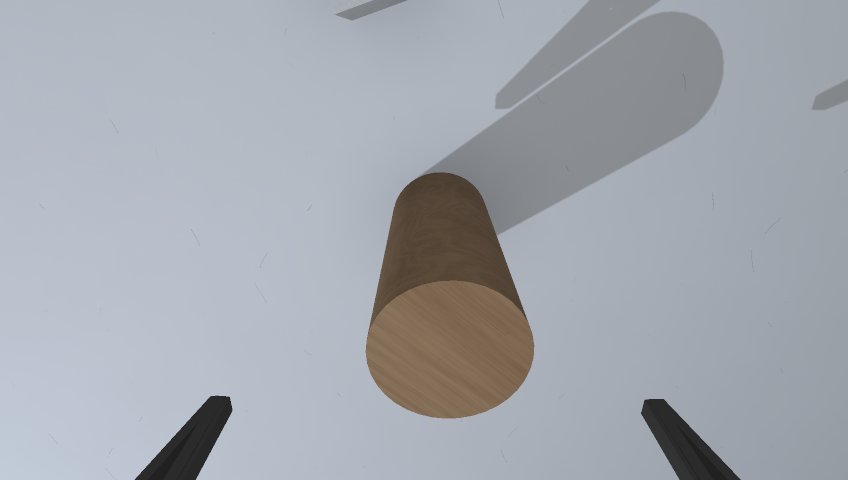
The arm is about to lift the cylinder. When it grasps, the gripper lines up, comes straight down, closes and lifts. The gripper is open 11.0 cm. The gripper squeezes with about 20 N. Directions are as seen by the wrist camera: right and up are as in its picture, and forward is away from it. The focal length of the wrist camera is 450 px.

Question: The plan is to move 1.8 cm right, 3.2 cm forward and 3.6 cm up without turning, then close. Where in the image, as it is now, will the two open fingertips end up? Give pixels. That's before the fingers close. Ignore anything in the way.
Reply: (326, 261) and (649, 263)

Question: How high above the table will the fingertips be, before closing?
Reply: 6.8 cm

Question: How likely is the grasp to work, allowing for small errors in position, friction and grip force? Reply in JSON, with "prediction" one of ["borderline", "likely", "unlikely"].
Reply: {"prediction": "borderline"}

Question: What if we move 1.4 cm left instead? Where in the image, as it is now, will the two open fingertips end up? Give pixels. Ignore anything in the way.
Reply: (178, 403) and (589, 406)

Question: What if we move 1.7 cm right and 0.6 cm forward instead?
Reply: (302, 395) and (694, 398)

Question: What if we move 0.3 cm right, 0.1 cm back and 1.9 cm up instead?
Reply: (239, 331) and (655, 334)

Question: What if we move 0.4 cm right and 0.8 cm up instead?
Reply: (245, 372) and (655, 375)

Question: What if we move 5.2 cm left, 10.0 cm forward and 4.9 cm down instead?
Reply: (212, 430) and (436, 431)
